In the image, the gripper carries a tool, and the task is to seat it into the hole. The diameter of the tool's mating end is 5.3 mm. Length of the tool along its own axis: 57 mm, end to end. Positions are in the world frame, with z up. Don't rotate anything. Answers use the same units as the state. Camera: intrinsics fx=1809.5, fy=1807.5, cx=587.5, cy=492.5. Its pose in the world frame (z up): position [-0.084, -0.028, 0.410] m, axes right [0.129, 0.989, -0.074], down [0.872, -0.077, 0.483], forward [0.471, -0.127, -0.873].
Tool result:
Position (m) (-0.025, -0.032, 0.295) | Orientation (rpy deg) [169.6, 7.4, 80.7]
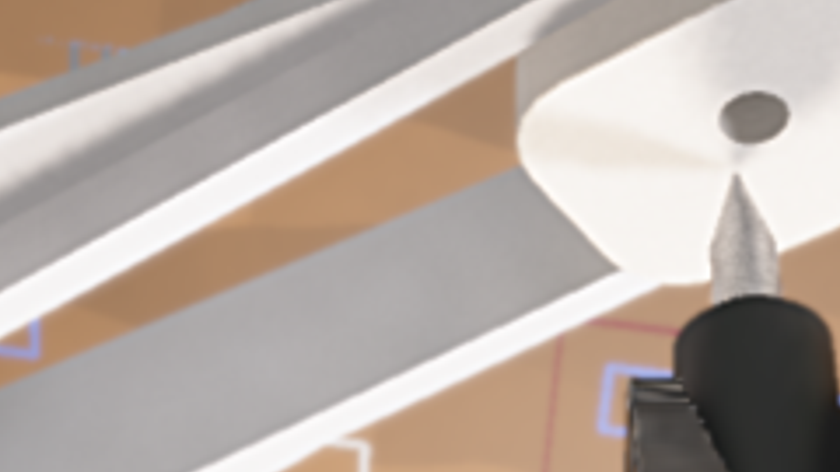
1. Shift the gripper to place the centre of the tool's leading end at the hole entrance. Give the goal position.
(-0.030, -0.030, 0.297)
